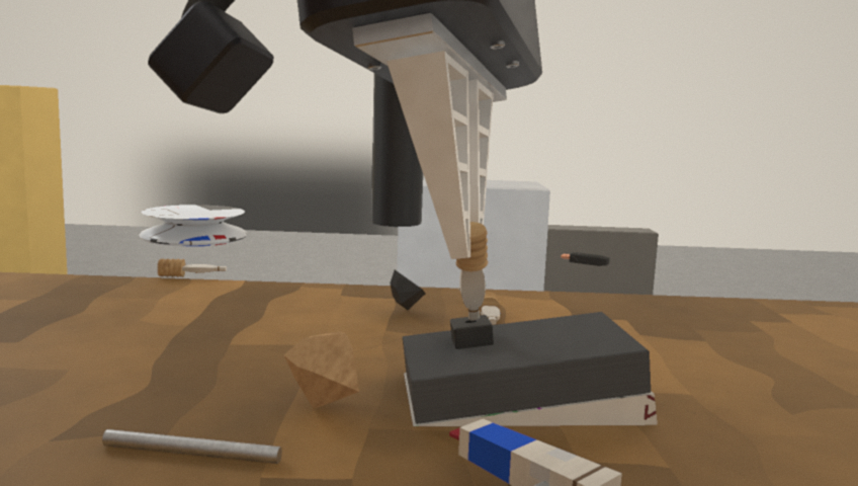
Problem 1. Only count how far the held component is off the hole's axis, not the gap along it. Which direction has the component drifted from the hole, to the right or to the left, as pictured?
It has drifted to the right.

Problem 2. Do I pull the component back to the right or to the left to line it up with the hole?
left

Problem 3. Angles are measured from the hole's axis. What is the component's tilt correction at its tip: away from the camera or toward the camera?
The tip needs 21.3° toward the camera.

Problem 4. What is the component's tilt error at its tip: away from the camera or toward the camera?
The tip is off by 21.3° away from the camera.

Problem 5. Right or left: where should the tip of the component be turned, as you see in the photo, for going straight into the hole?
right

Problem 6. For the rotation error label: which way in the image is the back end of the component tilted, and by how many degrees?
Right, 2.3°

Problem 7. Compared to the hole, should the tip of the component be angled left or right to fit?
Right.
